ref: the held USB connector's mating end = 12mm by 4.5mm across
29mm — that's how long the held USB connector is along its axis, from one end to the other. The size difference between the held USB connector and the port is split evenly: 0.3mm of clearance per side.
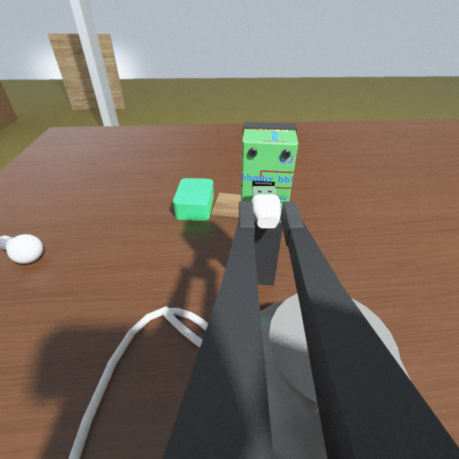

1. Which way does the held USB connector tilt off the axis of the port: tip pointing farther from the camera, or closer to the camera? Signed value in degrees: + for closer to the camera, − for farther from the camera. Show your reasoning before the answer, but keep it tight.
Tip at (263, 189)
20 mm back along its center line: (266, 210)
If it were straight, that would be at (263, 210)
The difference has a component of 0.0 px farther from the camera
At about 1.67 px/mm, that's 0.0 / 1.67 = 0.0 mm
Its tail end leans asin(0.0 / 20) = 0° that way
Answer: 0
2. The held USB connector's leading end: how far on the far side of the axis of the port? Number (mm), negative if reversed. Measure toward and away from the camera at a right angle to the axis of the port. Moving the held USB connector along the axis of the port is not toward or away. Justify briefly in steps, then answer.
Tip at (263, 189), port at (263, 185)
Gap along the axis ≈ 4.9 mm
Pushed straight in, it lands at (263, 184)
Its miss has a component of 0.2 px closer to the camera
Scale that way ≈ 1.56 px/mm
Offset = 0.2 / 1.56 = 0.1 mm
Answer: -0.1
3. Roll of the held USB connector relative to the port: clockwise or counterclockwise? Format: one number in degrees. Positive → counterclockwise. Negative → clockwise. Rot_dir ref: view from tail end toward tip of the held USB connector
1
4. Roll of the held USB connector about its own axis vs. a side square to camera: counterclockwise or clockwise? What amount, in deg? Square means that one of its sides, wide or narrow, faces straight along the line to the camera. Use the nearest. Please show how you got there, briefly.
Across its tip, its midline runs from (252, 189) to (274, 189)
Square to the camera, that would run from (252, 191) to (274, 187)
So it's rolled about 11° clockwise
Answer: 11° clockwise
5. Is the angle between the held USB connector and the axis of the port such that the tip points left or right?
left
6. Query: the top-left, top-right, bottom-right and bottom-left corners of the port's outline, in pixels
(252, 180), (275, 181), (274, 189), (251, 188)
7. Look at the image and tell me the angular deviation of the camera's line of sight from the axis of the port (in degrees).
30
